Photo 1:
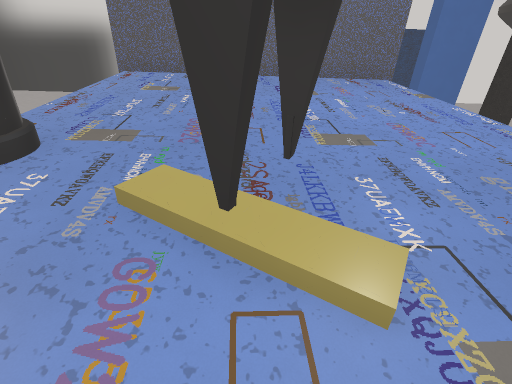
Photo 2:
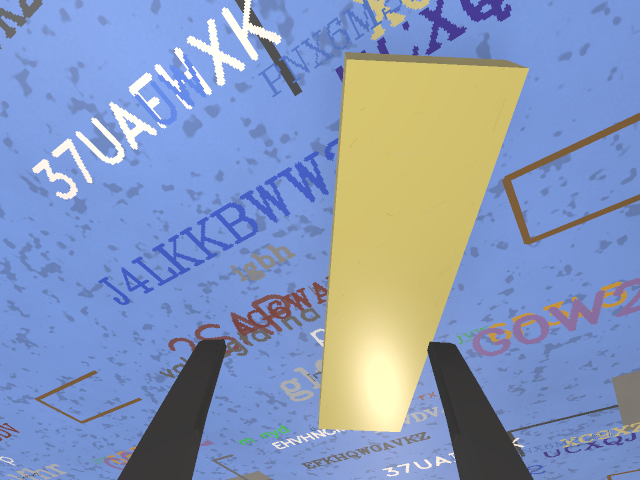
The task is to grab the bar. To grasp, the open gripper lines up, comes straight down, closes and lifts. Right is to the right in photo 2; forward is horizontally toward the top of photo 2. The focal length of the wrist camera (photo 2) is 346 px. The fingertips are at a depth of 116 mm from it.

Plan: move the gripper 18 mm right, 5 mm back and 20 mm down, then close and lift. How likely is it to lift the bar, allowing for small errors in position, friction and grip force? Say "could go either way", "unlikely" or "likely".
likely

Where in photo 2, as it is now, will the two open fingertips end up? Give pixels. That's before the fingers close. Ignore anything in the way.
(286, 309) and (460, 311)

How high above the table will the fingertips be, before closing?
6 mm

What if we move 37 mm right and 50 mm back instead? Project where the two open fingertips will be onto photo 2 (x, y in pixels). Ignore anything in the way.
(331, 420) and (495, 423)

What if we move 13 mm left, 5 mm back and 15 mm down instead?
(204, 318) and (383, 320)
